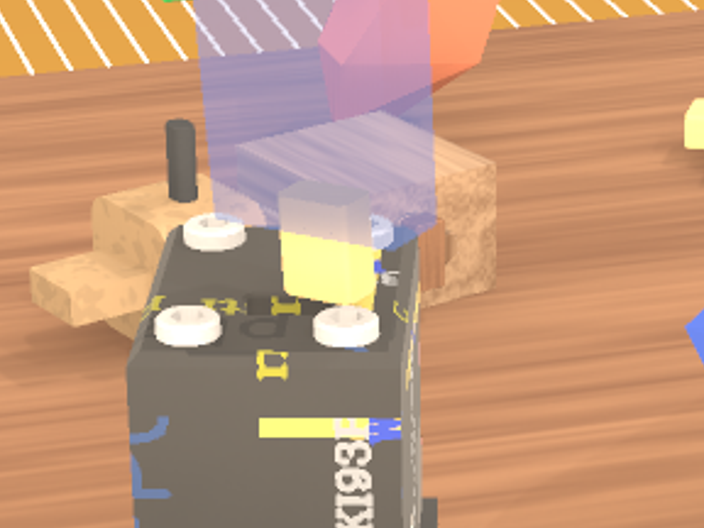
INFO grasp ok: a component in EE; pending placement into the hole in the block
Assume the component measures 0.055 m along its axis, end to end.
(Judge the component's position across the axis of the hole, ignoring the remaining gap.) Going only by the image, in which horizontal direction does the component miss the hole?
Rightward
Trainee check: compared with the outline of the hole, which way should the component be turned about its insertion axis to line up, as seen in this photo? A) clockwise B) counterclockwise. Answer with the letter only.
B
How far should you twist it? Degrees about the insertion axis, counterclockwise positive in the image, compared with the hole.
+30
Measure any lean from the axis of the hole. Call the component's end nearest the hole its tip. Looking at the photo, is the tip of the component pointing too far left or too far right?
It's pointing too far right.
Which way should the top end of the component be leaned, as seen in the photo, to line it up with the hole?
Right
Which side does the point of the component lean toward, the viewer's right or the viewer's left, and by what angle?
The viewer's right, 2°
